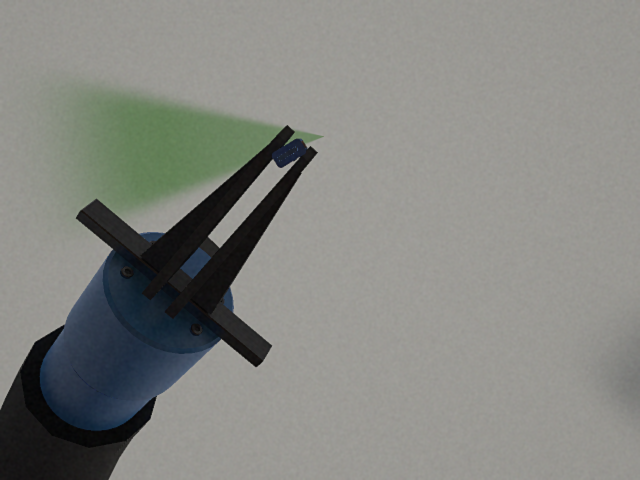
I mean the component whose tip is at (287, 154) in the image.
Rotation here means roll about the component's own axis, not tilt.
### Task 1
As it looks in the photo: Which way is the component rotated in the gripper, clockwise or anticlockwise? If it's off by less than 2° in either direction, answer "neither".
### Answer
clockwise
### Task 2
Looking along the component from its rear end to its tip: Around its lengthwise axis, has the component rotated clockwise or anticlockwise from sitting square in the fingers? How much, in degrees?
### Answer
anticlockwise, 17°
